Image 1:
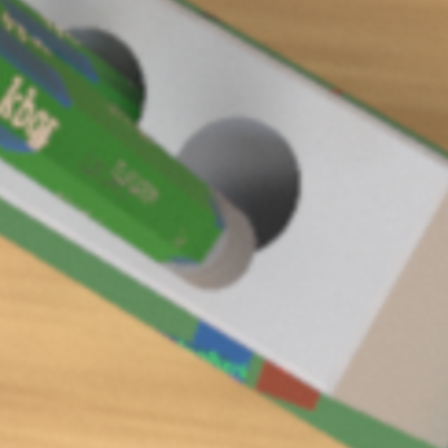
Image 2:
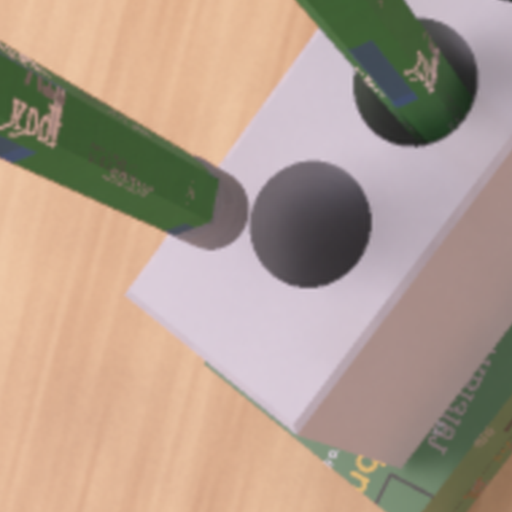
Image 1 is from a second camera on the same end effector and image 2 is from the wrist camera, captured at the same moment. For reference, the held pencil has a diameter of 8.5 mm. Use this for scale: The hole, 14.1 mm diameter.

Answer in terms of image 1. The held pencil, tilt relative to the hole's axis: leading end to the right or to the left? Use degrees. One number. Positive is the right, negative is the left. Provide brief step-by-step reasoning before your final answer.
Leading end at (215, 248)
30 mm back along its center line: (101, 164)
If it were straight, that would be at (85, 169)
The difference has a component of 16.7 px to the right
At about 11.65 px/mm, that's 16.7 / 11.65 = 1.4 mm
Its back end leans asin(1.4 / 30) = 3° that way, so its leading end points to the left
=> -3
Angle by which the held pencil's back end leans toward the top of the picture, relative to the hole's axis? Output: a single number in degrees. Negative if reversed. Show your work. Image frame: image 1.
Leading end at (215, 248)
30 mm back along its center line: (101, 164)
If it were straight, that would be at (85, 169)
The difference has a component of 5.3 px toward the top of the picture
At about 12.4 px/mm, that's 5.3 / 12.4 = 0.4 mm
Its back end leans asin(0.4 / 30) = 1° that way, so its leading end points toward the bottom of the picture
=> 1
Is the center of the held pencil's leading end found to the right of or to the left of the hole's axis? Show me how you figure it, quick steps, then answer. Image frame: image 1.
Leading end at (215, 248), hole at (234, 187)
Gap along the axis ≈ 8.5 mm
Pushed straight in, it lands at (245, 266)
Its miss has a component of 11.0 px to the right
Scale that way ≈ 9.51 px/mm
Offset = 11.0 / 9.51 = 1.2 mm
=> Right
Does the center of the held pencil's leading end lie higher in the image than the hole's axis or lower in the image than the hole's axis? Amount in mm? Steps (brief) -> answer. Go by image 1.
Leading end at (215, 248), hole at (234, 187)
Gap along the axis ≈ 8.5 mm
Pushed straight in, it lands at (245, 266)
Its miss has a component of 80.2 px toward the bottom of the picture
Scale that way ≈ 9.99 px/mm
Offset = 80.2 / 9.99 = 8.0 mm
=> Lower, 8.0 mm
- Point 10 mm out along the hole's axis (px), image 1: (198, 161)
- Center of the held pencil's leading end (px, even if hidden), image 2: (214, 211)
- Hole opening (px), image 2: (310, 224)
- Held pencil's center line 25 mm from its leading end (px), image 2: (124, 165)
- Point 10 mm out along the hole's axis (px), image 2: (282, 204)
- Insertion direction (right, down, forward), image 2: [0.18, -0.02, 0.98]
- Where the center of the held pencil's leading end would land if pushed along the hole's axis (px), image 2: (240, 228)
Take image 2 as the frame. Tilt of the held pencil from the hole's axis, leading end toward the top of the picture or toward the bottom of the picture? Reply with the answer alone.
Up
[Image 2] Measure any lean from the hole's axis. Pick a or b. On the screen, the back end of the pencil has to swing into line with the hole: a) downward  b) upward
b
